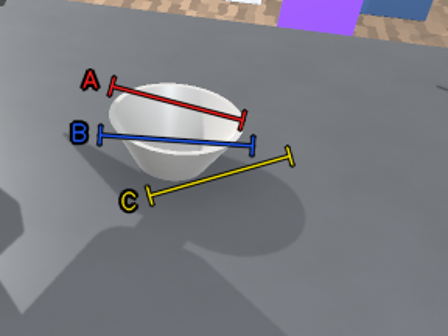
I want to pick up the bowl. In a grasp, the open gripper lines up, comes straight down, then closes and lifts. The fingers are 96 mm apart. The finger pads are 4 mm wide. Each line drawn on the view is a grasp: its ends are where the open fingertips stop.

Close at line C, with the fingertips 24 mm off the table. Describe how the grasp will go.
The fingers miss it, and close on air.
